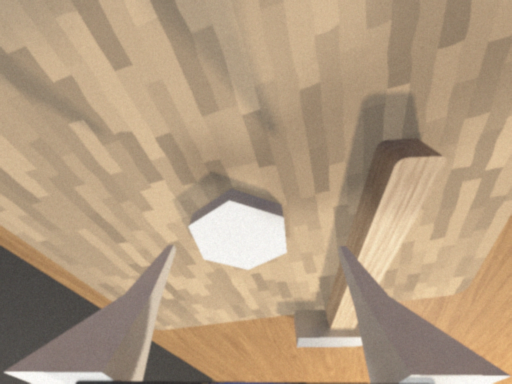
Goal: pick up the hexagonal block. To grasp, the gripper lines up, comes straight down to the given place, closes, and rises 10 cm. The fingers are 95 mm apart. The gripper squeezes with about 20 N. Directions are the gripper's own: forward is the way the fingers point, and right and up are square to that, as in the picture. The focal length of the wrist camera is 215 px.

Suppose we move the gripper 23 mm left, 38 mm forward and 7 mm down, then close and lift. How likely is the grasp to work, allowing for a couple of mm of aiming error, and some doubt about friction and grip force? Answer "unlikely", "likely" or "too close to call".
too close to call

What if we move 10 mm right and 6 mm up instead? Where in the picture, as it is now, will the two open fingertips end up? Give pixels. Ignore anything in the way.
(190, 240) and (358, 241)

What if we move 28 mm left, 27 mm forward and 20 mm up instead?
(136, 191) and (288, 192)

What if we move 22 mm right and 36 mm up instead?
(202, 199) and (401, 200)

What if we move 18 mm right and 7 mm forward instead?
(207, 238) and (364, 239)

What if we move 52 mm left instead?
(85, 246) and (248, 247)

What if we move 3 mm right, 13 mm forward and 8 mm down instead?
(188, 238) and (333, 239)

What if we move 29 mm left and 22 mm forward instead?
(140, 220) and (284, 220)

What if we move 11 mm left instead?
(155, 247) and (318, 247)
